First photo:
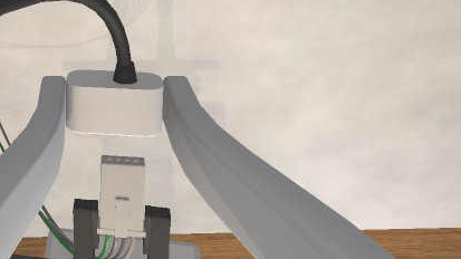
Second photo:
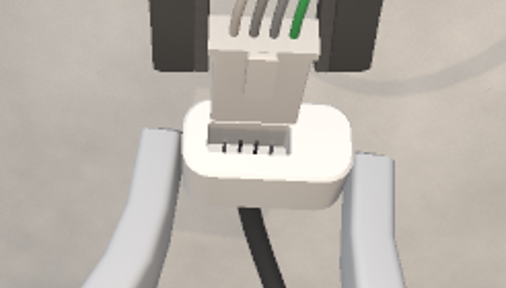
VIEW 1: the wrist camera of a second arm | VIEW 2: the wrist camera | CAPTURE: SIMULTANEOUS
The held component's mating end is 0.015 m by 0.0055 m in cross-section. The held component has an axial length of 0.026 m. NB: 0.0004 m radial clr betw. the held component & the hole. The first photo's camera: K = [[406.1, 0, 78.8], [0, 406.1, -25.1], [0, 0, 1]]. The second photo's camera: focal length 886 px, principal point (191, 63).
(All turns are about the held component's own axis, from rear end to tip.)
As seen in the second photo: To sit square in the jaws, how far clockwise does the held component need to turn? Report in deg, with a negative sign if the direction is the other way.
-3
